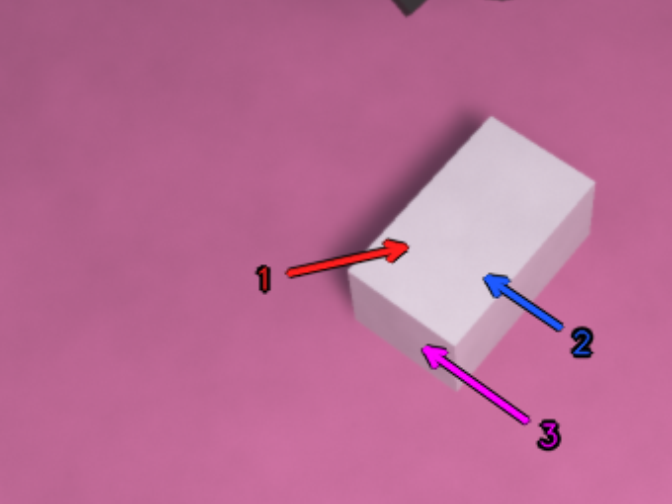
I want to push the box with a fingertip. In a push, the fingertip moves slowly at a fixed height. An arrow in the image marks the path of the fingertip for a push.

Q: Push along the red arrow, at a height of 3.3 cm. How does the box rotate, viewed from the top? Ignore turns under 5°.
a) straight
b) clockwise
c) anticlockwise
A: c
